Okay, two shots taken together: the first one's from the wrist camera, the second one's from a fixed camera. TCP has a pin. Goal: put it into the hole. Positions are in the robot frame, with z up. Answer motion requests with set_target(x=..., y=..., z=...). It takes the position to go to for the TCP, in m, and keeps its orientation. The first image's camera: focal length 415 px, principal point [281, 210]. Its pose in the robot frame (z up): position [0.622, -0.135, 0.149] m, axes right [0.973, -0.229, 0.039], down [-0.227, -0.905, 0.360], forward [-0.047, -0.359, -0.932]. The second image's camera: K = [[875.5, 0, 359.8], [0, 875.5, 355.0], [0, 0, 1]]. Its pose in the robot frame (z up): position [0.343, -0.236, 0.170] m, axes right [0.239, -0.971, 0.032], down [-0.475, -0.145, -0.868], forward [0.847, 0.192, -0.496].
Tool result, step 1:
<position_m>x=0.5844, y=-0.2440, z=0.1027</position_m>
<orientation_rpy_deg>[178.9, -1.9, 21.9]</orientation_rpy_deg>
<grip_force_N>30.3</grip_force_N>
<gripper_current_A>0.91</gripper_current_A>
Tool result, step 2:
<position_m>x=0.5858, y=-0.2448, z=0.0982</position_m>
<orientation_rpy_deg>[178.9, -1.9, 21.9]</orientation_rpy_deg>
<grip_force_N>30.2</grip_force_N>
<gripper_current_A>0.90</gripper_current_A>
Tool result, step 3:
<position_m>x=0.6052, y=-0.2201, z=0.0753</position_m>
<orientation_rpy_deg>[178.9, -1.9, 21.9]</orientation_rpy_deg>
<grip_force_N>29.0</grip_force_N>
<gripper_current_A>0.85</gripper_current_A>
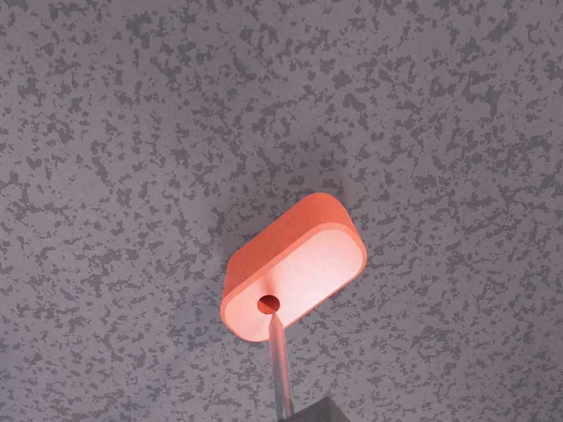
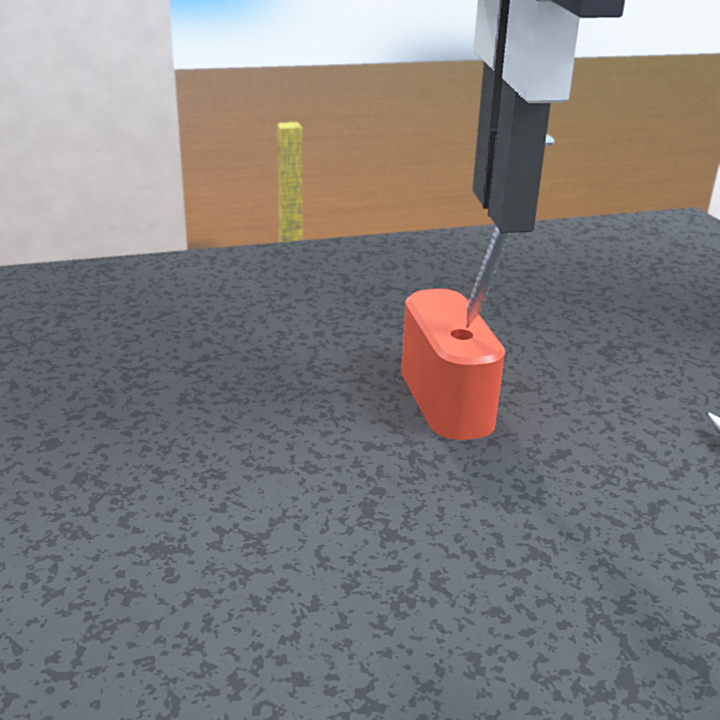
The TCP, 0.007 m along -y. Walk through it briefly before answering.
Now at x=0.6052, y=-0.2201, z=0.0753
Move by x=0.0000, y=-0.0070, z=0.0000
x: 0.6052 + 0.0000 = 0.6052
y: -0.2201 - 0.0070 = -0.2271
z: 0.0753 + 0.0000 = 0.0753
Answer: set_target(x=0.6052, y=-0.2271, z=0.0753)
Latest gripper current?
0.85 A
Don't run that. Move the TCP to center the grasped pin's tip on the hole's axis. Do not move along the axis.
set_target(x=0.6037, y=-0.2187, z=0.0753)
